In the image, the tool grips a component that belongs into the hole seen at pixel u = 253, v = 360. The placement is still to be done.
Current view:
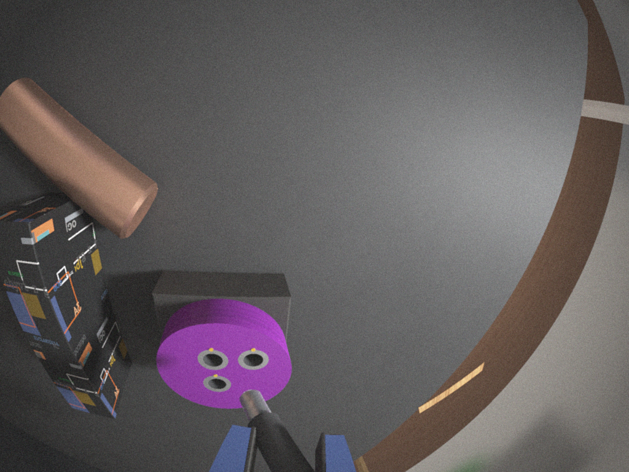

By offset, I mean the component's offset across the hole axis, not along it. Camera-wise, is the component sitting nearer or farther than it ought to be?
nearer

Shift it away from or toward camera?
Away

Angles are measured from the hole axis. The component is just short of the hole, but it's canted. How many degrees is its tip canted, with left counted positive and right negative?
+17°

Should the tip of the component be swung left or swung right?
It should be swung right.

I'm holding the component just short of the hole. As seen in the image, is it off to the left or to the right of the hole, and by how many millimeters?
To the left, 3.6 mm
